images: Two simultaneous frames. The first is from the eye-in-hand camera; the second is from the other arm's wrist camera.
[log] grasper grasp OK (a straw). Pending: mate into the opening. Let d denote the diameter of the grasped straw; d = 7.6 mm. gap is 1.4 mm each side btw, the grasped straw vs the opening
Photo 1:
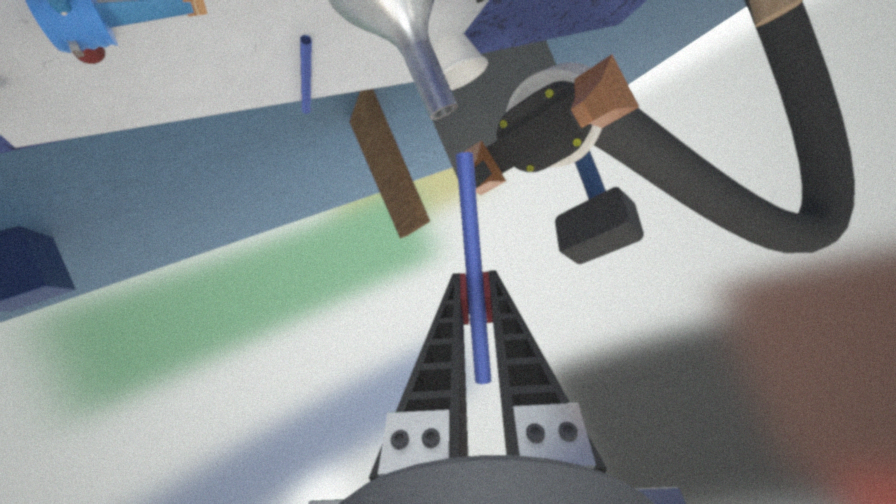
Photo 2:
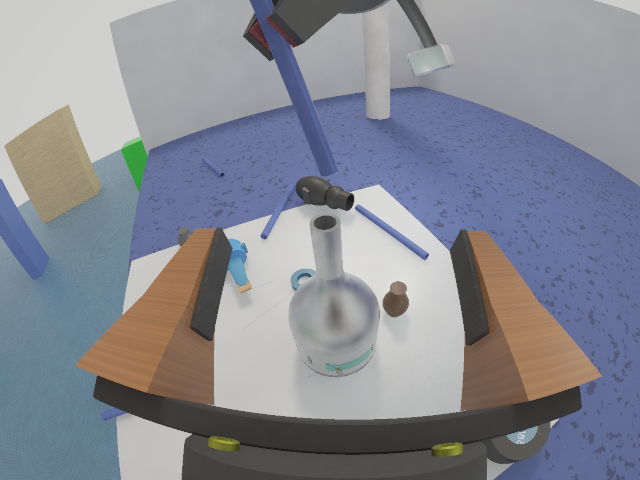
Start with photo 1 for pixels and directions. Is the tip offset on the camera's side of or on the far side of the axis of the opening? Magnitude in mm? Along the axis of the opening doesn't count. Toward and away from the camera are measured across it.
camera's side, 5 mm
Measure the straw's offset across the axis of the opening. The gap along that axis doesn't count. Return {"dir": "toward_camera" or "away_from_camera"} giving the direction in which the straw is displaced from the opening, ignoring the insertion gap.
{"dir": "toward_camera"}
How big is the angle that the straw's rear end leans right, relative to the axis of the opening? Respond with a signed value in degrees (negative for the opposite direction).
-18.6
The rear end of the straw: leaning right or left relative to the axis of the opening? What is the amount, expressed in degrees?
left, 18.6°
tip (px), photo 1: x=464, y=154
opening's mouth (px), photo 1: x=443, y=112
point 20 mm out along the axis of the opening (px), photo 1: x=461, y=152
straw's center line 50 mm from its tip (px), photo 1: x=473, y=266
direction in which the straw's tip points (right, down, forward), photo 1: [-0.08, -1.00, -0.02]
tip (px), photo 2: x=329, y=172
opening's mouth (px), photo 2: x=324, y=222
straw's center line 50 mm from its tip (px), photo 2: x=284, y=58
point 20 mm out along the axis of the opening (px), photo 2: x=321, y=183
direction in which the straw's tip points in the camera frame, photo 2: [0.34, 0.81, 0.47]
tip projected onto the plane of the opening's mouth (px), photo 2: x=332, y=216
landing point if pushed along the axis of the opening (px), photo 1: x=444, y=107
